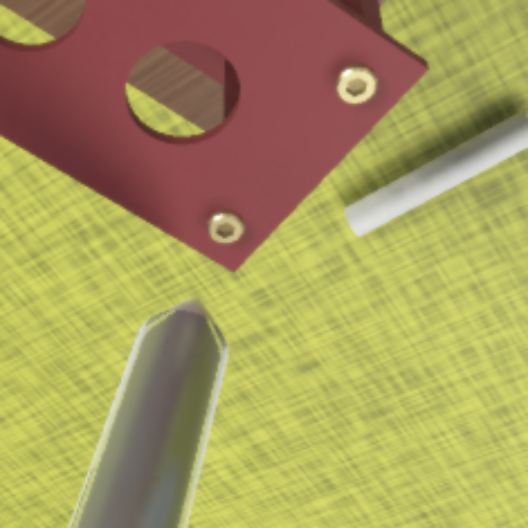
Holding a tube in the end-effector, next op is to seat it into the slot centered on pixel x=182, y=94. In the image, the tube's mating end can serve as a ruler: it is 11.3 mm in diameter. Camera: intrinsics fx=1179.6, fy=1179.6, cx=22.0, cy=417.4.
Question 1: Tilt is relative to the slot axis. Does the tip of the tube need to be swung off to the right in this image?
No.
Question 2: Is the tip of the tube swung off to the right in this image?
Yes.
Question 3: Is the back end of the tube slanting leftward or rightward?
It slants leftward.
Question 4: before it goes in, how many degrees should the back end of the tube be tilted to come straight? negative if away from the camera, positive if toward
-8°
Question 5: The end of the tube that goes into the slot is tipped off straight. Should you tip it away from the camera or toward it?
toward
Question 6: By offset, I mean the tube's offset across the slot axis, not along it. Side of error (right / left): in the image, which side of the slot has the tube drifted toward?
Right
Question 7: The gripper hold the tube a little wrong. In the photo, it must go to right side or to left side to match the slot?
Left side
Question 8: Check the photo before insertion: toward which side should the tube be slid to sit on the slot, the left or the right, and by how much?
The left, 3.1 mm
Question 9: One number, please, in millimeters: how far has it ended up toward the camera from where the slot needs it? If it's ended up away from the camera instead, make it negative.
-27.1 mm
